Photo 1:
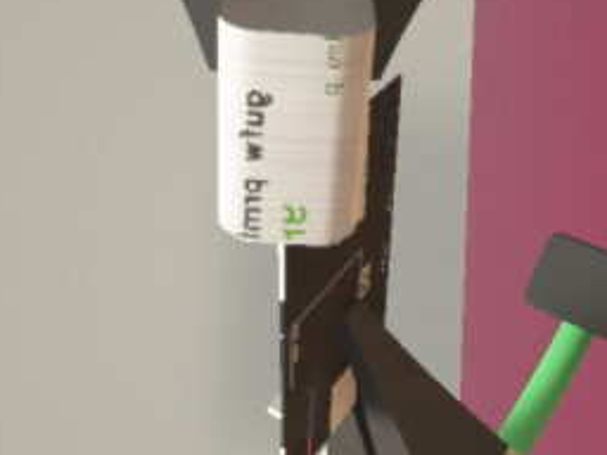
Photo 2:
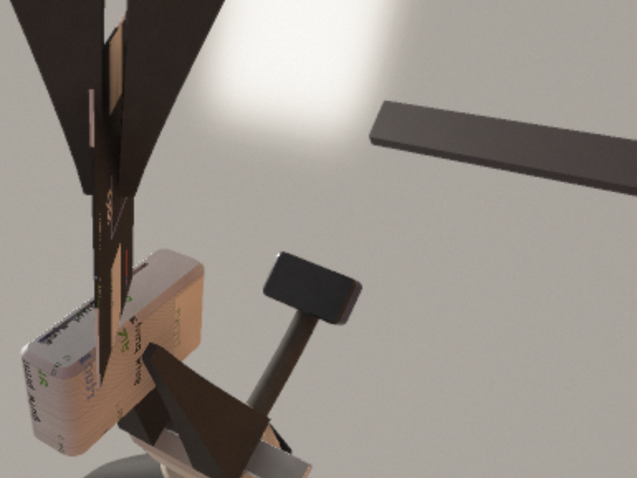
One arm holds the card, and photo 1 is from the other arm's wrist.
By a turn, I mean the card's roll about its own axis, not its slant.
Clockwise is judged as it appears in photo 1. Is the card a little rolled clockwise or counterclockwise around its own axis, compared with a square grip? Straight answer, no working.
Counterclockwise
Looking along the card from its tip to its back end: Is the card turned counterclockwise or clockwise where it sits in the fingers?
Counterclockwise
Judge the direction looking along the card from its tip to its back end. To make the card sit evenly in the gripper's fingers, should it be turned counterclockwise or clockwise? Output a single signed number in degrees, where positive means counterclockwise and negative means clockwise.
-10.1
